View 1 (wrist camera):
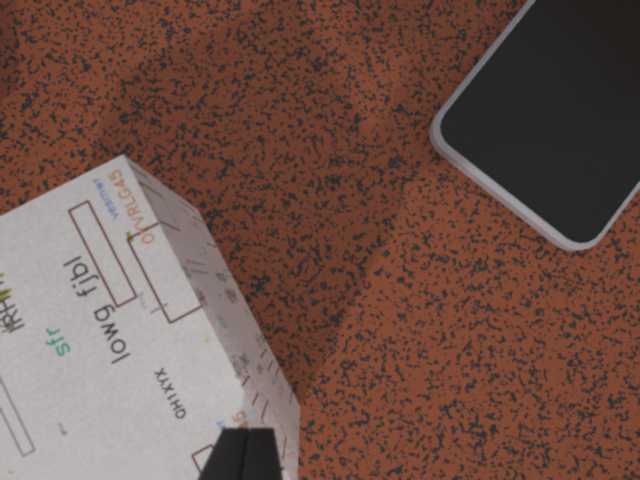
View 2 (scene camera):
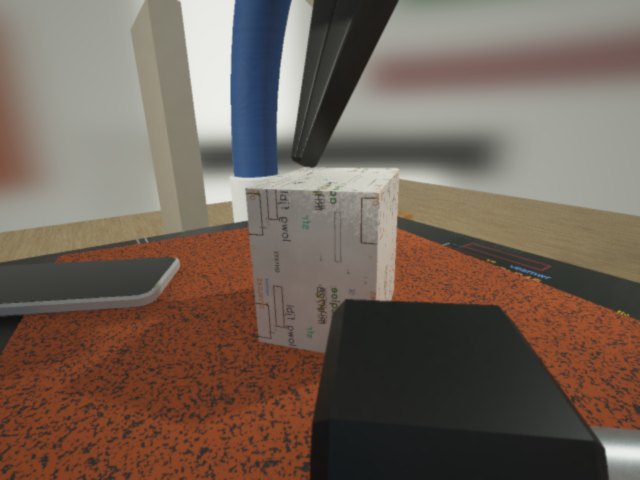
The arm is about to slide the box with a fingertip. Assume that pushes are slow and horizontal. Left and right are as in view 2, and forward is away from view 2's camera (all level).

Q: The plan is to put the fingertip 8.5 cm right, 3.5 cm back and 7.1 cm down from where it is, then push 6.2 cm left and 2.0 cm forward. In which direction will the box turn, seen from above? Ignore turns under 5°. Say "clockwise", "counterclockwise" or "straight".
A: counterclockwise
